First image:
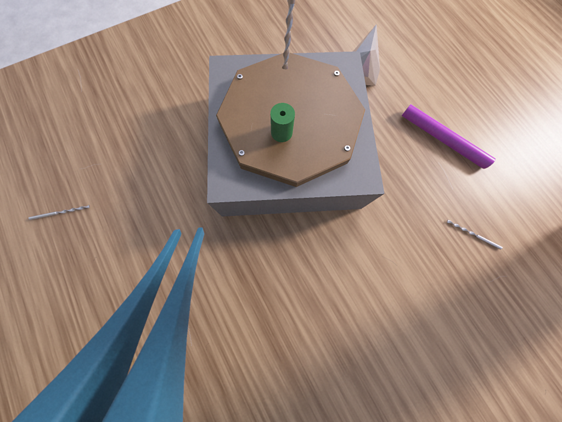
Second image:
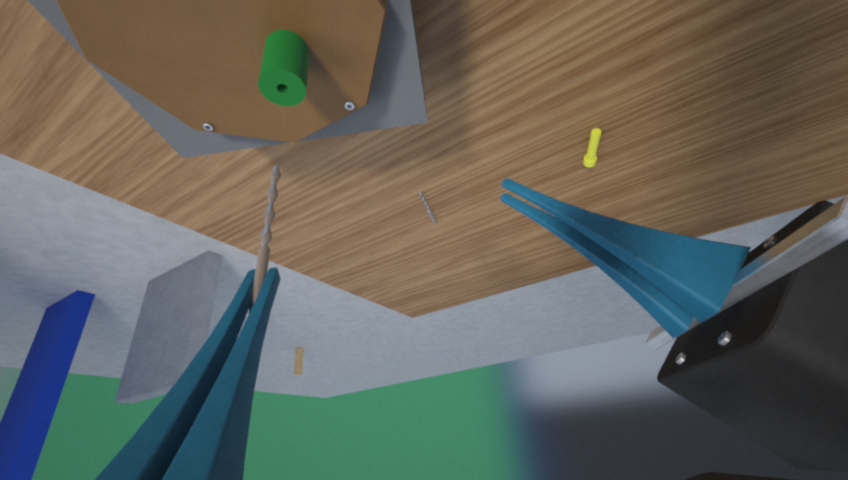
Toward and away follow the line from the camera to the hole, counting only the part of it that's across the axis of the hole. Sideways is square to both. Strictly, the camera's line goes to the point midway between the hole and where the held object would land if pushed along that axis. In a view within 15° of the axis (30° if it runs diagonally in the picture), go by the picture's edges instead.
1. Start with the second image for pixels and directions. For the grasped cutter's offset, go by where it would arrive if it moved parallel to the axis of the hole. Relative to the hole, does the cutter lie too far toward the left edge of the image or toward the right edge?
It lies too far toward the right edge.

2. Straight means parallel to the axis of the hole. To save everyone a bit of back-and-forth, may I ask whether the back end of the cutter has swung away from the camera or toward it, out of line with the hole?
Toward

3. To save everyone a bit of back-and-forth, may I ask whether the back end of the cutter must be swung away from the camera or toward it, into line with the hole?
Away

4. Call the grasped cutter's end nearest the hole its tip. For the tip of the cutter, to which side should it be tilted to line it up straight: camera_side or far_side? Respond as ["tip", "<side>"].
["tip", "camera_side"]
